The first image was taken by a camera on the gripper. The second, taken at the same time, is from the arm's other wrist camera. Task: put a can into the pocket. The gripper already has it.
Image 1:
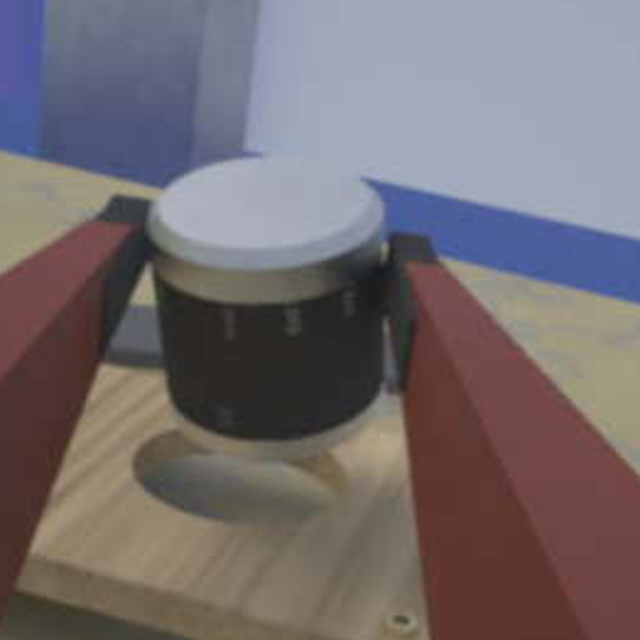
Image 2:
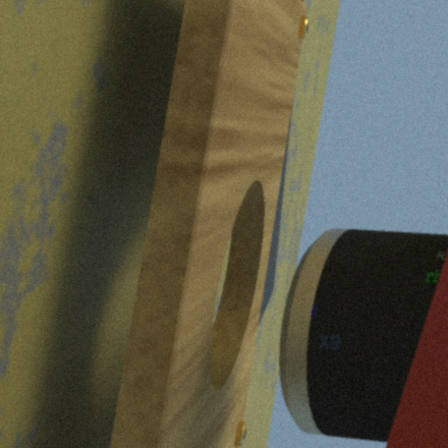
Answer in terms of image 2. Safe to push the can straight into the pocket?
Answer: Not yet. Swing the can's back end 2.2° toward the bottom of the picture and 15.6° to the far side, pivoting on its leading end. Move the can 6.0 mm toward the top of the picture and 1.3 mm to the far side. Then guide it straight in.
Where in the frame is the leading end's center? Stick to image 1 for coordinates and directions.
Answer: (278,402)
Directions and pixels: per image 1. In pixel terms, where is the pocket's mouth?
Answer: (241,469)
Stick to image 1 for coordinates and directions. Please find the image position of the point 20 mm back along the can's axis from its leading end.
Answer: (271,296)
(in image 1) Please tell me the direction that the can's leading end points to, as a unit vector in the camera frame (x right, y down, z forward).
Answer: [0.01, 0.85, 0.53]
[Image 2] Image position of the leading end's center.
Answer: (315,326)
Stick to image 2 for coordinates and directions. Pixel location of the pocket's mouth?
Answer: (240,281)
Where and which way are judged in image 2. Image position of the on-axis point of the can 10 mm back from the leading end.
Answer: (369,330)
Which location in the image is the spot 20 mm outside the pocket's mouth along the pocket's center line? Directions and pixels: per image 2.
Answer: (350,295)
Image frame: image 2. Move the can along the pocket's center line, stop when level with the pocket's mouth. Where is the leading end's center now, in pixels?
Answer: (232,316)
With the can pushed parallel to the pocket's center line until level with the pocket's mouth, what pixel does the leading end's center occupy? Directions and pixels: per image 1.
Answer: (267,483)
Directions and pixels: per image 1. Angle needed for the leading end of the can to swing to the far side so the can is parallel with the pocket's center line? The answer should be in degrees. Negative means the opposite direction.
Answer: -12.7
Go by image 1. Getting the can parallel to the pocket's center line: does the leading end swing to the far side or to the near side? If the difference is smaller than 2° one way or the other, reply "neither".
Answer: near side
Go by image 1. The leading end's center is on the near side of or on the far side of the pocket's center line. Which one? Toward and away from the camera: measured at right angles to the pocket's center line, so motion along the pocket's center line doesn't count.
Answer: near side
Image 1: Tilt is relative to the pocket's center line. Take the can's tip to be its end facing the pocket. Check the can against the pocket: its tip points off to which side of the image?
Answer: Right
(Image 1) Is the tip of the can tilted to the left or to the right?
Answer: The tip is tilted to the right.
